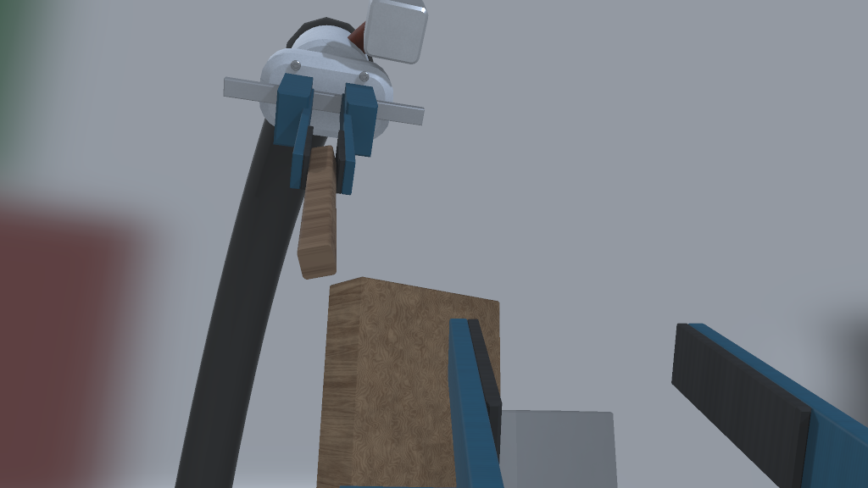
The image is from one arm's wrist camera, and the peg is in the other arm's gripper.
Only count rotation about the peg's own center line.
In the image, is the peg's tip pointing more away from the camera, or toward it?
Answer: toward
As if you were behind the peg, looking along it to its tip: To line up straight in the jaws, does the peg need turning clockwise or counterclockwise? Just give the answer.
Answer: counterclockwise
